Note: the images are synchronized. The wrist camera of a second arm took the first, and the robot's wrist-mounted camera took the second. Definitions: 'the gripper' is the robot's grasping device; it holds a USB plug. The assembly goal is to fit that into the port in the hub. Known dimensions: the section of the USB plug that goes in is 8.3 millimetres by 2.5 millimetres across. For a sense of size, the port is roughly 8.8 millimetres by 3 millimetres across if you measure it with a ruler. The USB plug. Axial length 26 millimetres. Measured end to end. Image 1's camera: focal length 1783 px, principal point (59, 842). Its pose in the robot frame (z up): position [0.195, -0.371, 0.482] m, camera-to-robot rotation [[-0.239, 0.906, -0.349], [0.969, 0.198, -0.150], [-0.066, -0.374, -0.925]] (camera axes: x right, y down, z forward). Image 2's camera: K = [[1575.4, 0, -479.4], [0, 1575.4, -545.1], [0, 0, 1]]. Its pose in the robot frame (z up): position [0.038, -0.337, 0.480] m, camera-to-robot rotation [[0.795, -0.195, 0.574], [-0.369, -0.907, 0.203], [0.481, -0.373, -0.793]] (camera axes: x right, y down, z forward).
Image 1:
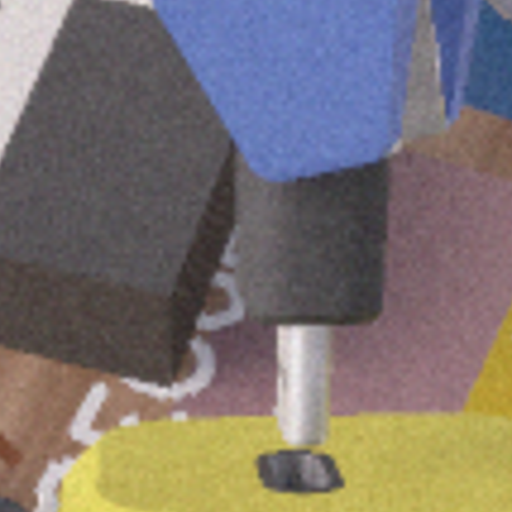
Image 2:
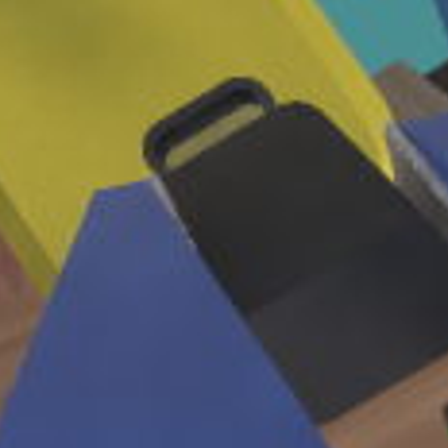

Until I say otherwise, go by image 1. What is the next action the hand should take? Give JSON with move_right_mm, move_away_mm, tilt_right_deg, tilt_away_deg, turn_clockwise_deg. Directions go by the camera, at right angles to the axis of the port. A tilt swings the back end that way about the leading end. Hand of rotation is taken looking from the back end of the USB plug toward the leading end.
{"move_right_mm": -0.1, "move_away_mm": -0.1, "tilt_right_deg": 0, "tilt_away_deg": 0, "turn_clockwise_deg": 0}
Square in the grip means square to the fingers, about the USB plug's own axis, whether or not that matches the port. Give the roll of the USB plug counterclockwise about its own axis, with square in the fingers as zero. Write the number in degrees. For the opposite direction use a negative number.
18
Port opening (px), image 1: (298, 471)
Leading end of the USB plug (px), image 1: (301, 431)
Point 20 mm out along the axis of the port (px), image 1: (311, 100)
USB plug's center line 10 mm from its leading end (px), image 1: (307, 250)
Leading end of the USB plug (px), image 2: (216, 141)
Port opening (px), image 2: (208, 129)
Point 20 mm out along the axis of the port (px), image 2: (309, 260)
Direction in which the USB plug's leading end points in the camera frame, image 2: [0.12, 0.02, 0.99]
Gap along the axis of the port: 2.3 mm
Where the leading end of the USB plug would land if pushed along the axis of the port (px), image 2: (206, 128)
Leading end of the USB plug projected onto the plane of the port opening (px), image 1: (300, 471)
